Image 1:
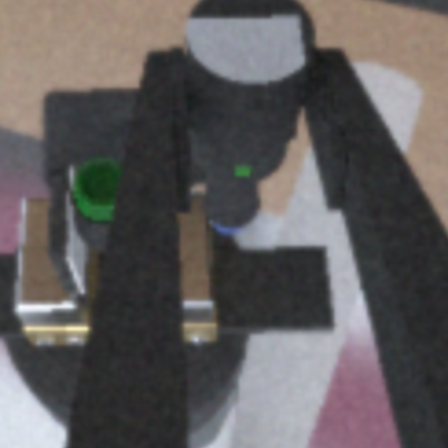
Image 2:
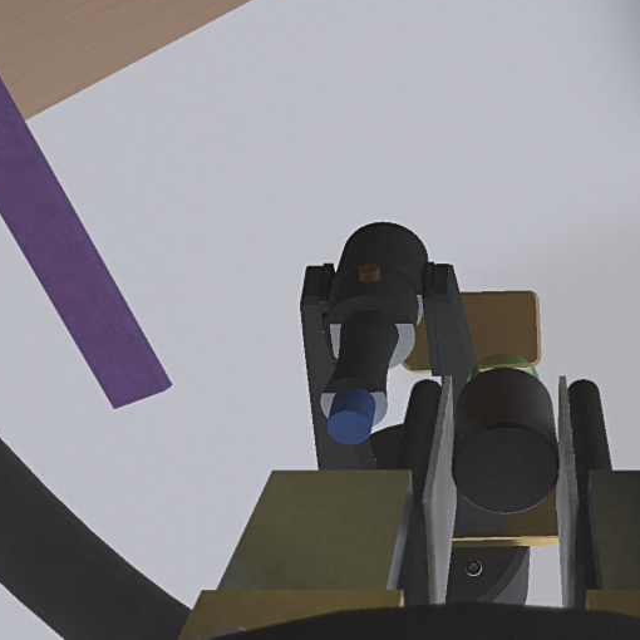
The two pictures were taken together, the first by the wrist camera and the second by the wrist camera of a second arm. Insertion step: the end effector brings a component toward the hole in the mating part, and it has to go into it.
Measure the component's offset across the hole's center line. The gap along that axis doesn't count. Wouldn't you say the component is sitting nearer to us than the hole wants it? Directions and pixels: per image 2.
No
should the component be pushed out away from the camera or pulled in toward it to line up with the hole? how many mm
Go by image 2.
pulled in toward the camera, 13.4 mm
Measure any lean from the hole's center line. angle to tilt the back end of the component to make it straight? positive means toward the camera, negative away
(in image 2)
-7°
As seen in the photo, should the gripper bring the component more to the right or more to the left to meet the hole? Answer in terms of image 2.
It should bring it more to the right.
